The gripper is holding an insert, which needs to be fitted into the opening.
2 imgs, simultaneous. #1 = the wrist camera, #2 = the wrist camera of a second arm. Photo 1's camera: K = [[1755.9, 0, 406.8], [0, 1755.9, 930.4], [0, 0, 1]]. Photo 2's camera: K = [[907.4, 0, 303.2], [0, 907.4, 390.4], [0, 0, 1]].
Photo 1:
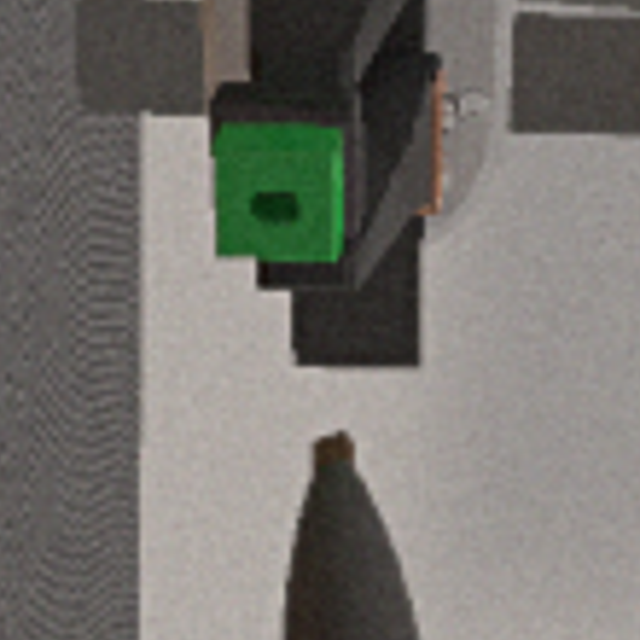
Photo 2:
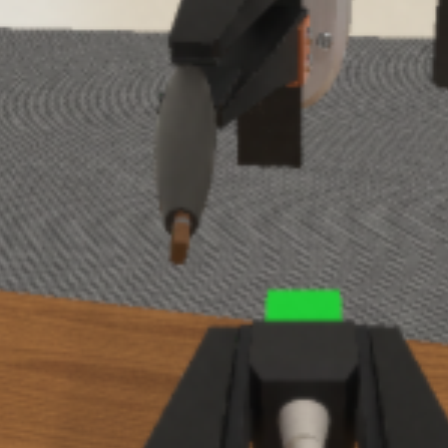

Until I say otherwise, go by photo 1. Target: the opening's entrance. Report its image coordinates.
[274, 208]

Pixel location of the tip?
[331, 445]

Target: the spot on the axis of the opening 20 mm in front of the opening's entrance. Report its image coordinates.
[255, 272]

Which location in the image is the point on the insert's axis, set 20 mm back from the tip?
[341, 548]

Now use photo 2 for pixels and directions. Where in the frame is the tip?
[179, 253]

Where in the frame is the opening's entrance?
[303, 326]

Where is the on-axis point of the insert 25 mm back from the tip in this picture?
[183, 180]

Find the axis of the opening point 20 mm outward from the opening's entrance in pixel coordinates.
[303, 268]

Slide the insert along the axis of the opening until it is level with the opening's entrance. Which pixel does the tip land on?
[169, 289]

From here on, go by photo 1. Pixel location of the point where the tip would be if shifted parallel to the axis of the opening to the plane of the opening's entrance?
[339, 398]

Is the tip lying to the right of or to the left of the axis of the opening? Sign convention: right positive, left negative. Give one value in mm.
10

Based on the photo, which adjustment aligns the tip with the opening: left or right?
left

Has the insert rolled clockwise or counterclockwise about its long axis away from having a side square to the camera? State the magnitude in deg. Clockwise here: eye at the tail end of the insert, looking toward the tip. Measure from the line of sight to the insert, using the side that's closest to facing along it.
Unclear from this view: probably between 9 deg clockwise and 22 deg counterclockwise. I'd look again from closer, or from another side.

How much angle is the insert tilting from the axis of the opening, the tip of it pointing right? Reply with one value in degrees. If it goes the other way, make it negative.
-7

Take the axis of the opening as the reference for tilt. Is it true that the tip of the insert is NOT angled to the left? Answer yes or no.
no

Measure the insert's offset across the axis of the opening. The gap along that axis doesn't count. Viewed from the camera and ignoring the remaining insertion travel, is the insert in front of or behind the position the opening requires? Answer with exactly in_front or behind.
behind

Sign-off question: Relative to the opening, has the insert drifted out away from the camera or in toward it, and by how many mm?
Out away from the camera, 17 mm

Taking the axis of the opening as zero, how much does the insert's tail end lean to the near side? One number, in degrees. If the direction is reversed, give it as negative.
-3

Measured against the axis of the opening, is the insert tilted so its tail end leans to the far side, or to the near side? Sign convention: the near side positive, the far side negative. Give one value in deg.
-3

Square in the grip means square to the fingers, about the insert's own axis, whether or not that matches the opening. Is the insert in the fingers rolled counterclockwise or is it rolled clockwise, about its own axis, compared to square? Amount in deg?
Unclear from this view: somewhere between 8 deg counterclockwise and 36 deg counterclockwise. I'd look again from closer, or from another side.

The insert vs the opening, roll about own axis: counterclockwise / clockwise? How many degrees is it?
Can't tell exactly from this view: probably between 12 deg counterclockwise and 40 deg counterclockwise. A closer look or another angle would help.

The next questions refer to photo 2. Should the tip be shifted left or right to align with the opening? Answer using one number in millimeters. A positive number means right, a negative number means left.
20
